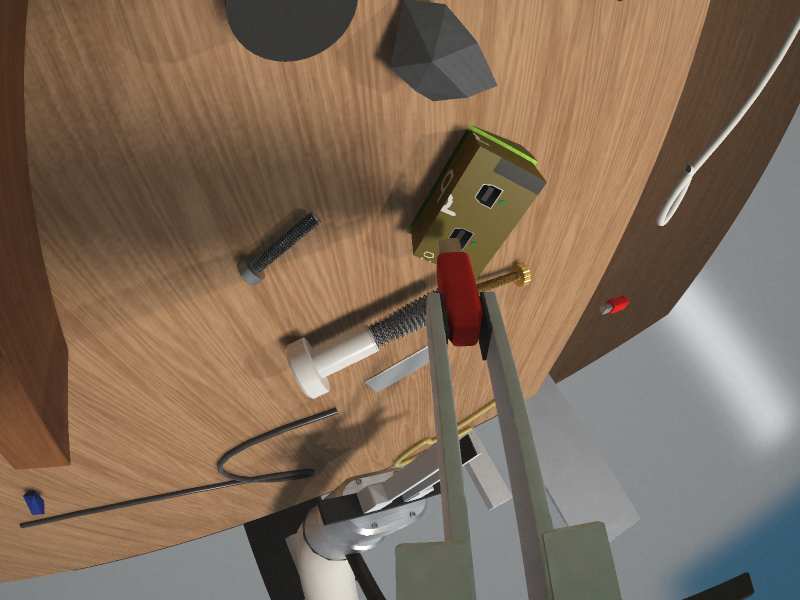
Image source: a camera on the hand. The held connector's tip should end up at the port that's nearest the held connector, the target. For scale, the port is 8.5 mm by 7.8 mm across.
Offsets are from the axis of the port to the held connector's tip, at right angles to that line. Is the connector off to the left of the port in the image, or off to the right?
It's off to the left.
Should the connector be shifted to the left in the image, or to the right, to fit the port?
It should be shifted to the right.
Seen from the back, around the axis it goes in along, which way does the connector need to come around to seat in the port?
Clockwise
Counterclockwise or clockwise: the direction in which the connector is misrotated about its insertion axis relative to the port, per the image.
counterclockwise
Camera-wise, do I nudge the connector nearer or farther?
farther
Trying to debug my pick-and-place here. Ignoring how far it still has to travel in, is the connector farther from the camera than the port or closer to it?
Closer
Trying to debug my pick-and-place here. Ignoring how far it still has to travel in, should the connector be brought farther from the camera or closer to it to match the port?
Farther
